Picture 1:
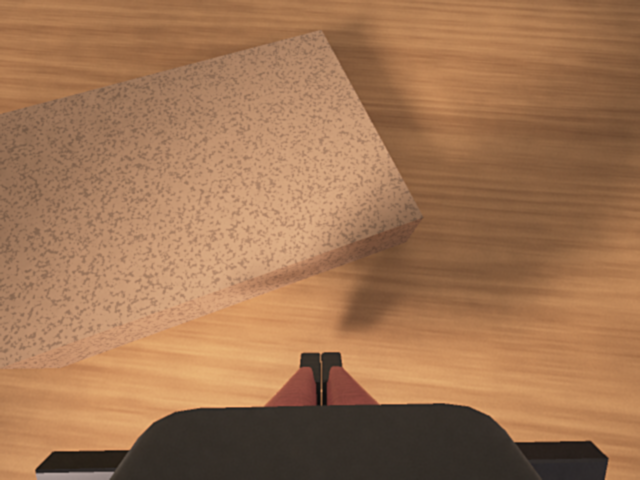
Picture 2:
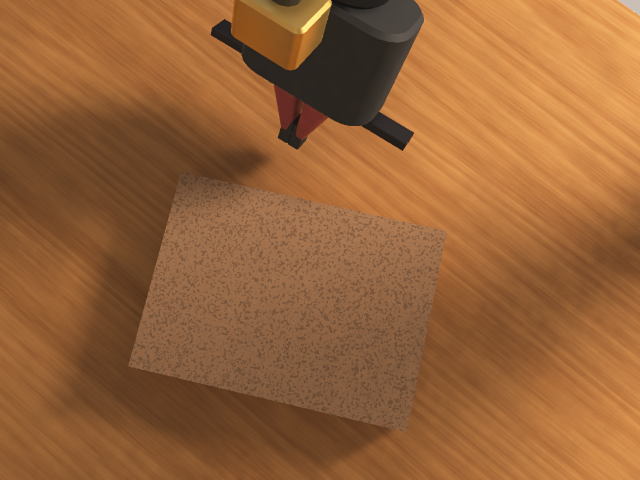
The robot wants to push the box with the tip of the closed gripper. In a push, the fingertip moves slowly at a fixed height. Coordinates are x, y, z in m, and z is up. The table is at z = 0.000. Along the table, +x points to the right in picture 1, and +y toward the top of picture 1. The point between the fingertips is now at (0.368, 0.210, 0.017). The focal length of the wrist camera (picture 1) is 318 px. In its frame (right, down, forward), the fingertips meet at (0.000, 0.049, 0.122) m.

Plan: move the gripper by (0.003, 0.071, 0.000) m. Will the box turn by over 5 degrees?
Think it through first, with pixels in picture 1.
The push goes from (321, 366) to (327, 201).
In picture 1, it goes mostly up.
The center of mass is at (205, 179).
The push's line passes right of the center of mass.
Pushing up, right of the center of mass, turns it counterclockwise.
Answer: Yes
